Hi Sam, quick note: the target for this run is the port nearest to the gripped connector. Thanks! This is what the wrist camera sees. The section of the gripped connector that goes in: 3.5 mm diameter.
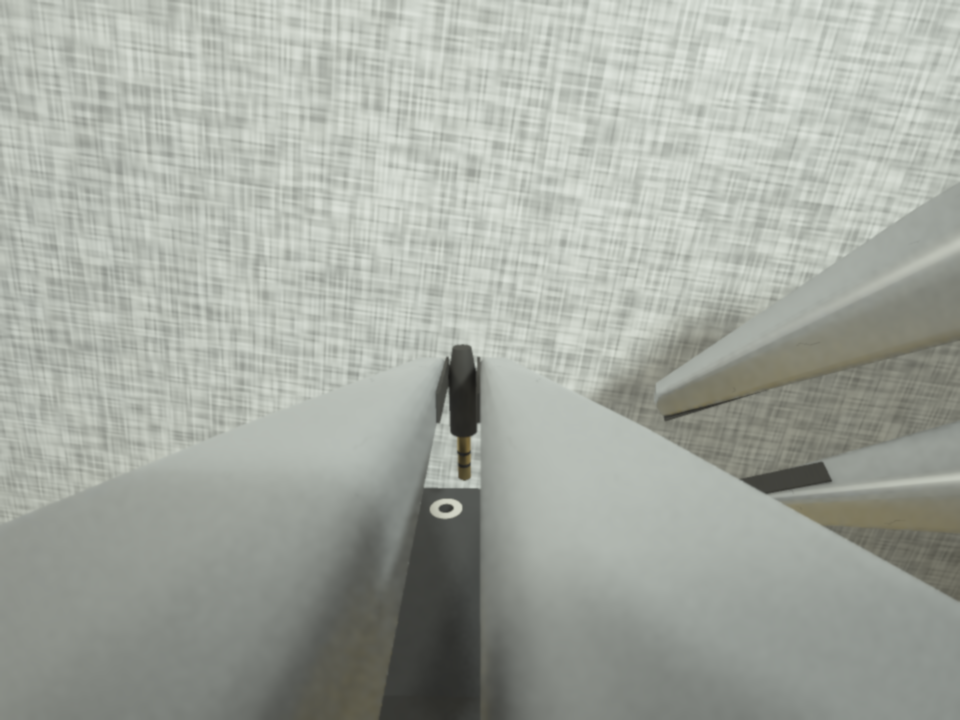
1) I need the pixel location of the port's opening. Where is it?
(446, 508)
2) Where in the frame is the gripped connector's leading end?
(464, 478)
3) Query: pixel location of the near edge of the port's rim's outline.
(446, 513)
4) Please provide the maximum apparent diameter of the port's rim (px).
16 px
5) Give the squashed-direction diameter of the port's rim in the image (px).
9 px
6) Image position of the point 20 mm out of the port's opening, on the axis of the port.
(444, 440)
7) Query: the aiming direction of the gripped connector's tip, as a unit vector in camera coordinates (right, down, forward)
[0.00, 0.94, 0.34]
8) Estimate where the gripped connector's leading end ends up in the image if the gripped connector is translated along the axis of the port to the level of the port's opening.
(464, 510)
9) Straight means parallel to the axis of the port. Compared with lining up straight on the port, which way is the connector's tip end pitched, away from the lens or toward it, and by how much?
Away from the lens, 4°
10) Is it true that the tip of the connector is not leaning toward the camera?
Yes
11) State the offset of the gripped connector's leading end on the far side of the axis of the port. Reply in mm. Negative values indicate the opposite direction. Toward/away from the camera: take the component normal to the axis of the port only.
-1
